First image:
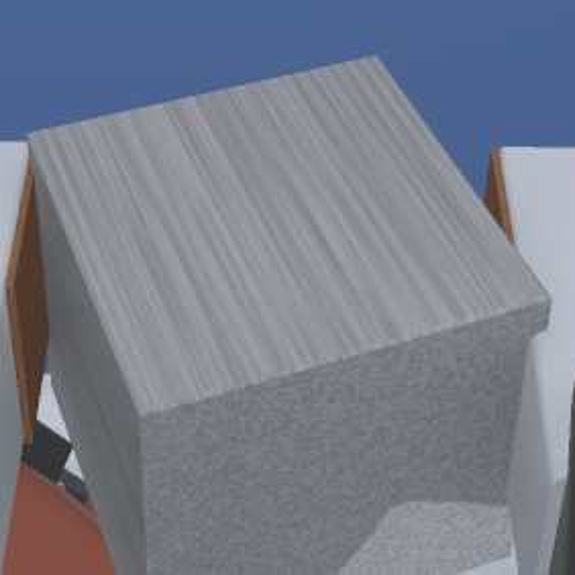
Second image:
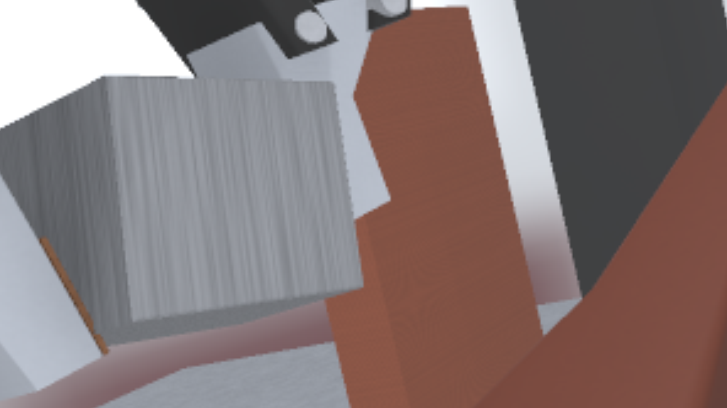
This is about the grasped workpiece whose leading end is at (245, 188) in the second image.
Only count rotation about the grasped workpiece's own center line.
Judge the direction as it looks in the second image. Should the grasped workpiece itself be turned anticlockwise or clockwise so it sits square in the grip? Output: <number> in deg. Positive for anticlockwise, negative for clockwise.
21
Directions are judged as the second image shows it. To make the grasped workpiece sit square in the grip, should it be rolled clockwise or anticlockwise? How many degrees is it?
21 degrees anticlockwise
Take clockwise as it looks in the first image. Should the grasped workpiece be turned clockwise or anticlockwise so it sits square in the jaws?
clockwise
